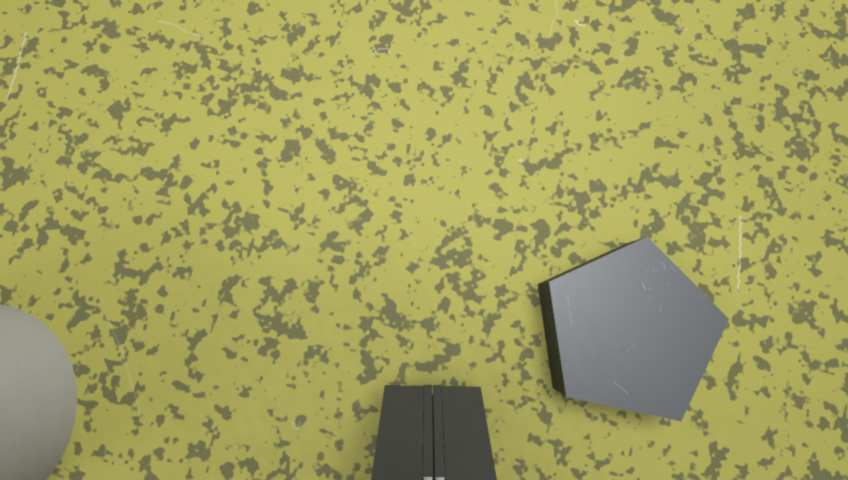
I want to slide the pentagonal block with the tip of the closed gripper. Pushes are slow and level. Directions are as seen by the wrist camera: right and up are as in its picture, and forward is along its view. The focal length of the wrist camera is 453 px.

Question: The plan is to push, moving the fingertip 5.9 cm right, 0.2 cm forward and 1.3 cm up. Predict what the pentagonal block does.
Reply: It slides, and turns counterclockwise by about 30° (seen from above).

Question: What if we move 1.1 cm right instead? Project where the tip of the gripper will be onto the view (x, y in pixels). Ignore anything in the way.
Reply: [468, 415]

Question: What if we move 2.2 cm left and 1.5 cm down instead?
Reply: [356, 465]
